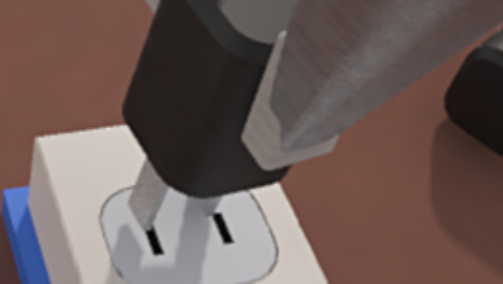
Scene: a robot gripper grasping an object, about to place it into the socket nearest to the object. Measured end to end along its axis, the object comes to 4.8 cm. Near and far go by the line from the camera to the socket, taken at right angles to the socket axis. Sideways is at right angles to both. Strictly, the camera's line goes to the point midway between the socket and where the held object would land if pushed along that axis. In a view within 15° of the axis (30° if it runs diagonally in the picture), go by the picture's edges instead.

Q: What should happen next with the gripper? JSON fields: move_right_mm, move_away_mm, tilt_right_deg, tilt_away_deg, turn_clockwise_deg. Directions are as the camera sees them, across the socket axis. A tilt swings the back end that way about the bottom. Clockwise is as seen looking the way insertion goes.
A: {"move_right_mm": 4.2, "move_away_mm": -2.7, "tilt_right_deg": -5, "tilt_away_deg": -6, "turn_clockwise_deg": 9}
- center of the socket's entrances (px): (188, 233)
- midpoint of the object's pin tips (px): (169, 210)
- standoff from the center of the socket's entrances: 0.001 m
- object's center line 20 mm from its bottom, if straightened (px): (191, 137)
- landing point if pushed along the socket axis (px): (168, 214)
